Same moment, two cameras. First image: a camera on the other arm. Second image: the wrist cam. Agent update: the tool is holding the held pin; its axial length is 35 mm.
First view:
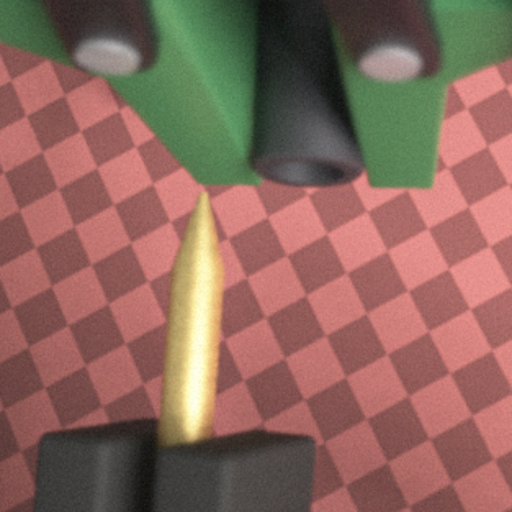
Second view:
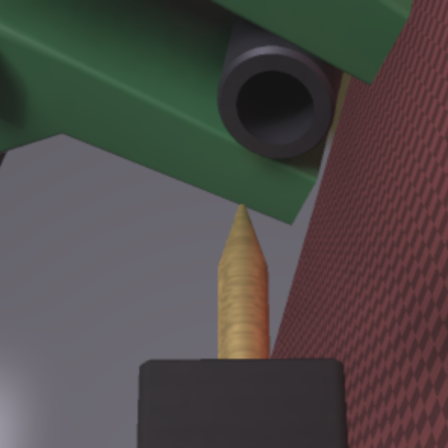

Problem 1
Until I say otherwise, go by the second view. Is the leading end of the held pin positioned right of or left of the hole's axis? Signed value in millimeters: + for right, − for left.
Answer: -1.3
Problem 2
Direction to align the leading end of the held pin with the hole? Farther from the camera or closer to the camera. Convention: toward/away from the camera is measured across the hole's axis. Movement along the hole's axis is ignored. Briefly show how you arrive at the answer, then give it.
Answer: The second view: tip at [242, 207], hole at [275, 109]
The first view: tip at [203, 192], hole at [308, 173]
Let g be the gap along the axis, d the offset away from the second view's camera, and s the offset to the right in the second view
s ≈ -1.3 mm
In the second view it looks 9.8 mm out along the axis: 0.6 g + 0.8 d + 0.01 s = 9.8
In the first view it looks 2.5 mm out along the axis: 0.96 g + 0.1 d + 0.27 s = 2.5
Solving: g = 1.8 mm, d = 10.9 mm
Answer: closer
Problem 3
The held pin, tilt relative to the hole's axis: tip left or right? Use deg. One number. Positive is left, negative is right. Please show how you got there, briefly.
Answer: Tip at [242, 207]
10 mm back along its center line: [243, 286]
If it were straight, that would be at [227, 277]
The difference has a component of 17.1 px right
At about 9.65 px/mm, that's 17.1 / 9.65 = 1.8 mm
Its rear end leans asin(1.8 / 10) = 10° that way, so its tip points left
Answer: 10
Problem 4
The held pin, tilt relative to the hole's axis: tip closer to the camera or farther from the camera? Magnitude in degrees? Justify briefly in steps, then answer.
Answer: Tip at [242, 207]
10 mm back along its center line: [243, 286]
If it were straight, that would be at [227, 277]
The difference has a component of 6.9 px farther from the camera
At about 6.85 px/mm, that's 6.9 / 6.85 = 1.0 mm
Its rear end leans asin(1.0 / 10) = 6° that way, so its tip points closer to the camera
Answer: closer, 6°
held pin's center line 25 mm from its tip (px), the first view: [184, 436]
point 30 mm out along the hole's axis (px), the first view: [297, 469]
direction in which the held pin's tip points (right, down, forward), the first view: [0.06, -1.00, 0.05]
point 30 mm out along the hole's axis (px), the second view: [226, 356]
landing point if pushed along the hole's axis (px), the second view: [244, 194]
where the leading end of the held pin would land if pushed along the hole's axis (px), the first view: [204, 175]
